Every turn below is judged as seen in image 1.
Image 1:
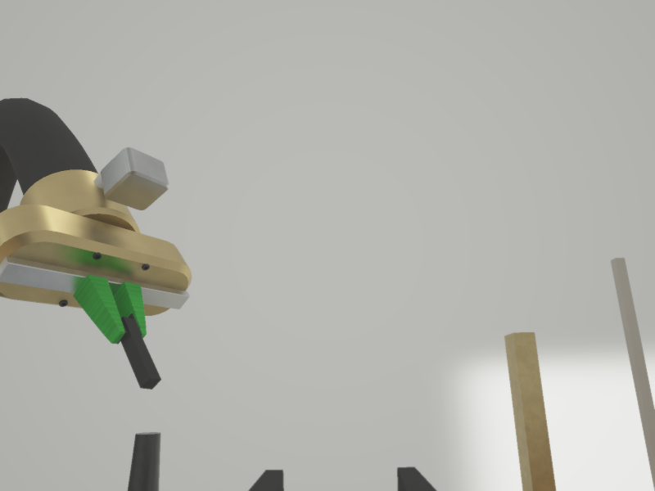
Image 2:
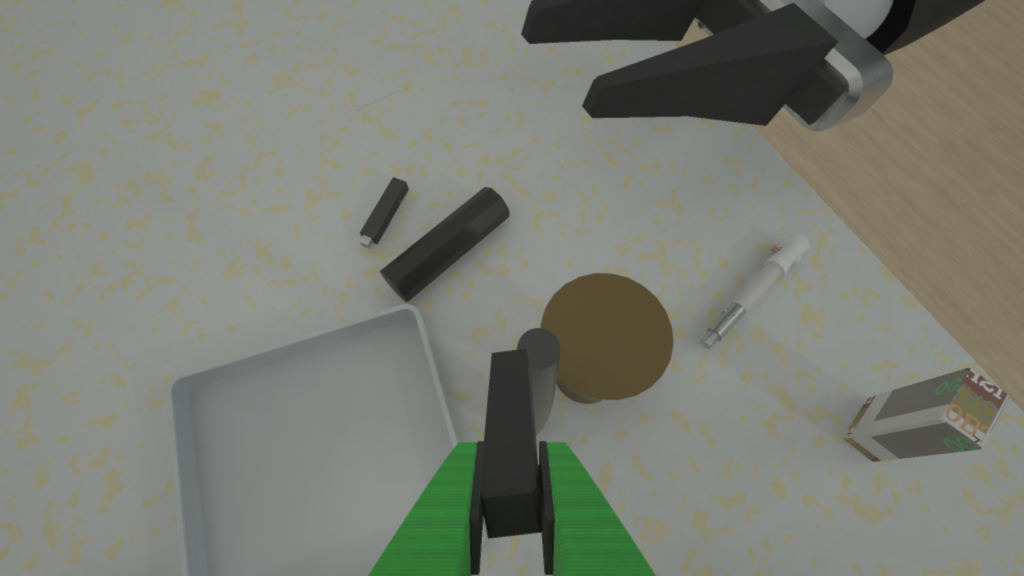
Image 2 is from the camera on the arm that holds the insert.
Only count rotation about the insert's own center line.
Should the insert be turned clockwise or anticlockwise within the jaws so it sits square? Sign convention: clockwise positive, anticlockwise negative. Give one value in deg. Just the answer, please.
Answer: -8

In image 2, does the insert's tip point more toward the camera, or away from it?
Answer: Away
